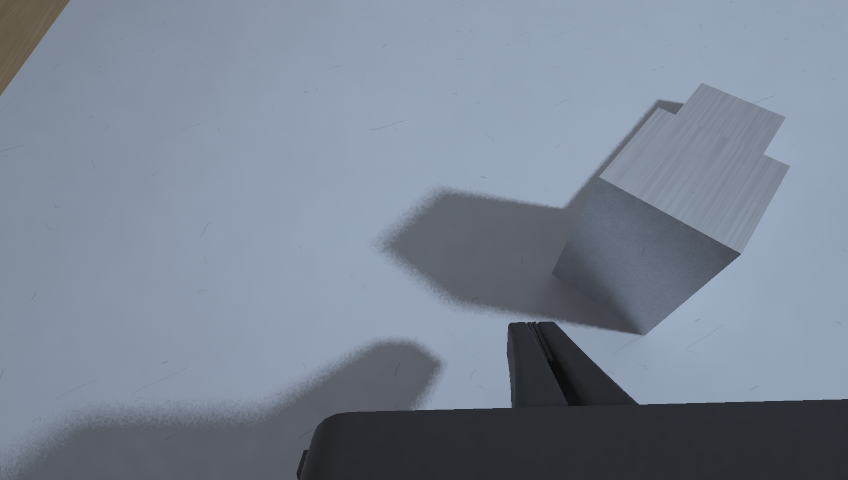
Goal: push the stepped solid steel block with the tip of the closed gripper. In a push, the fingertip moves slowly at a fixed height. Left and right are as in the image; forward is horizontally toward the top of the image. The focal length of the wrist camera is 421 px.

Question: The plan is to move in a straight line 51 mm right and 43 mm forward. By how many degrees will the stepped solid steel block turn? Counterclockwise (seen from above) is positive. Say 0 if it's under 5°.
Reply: 0

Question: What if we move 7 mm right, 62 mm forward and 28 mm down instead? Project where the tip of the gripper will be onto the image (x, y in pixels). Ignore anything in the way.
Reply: (514, 221)

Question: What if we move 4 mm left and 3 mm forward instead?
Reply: (516, 327)

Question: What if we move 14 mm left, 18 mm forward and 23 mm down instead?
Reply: (471, 313)
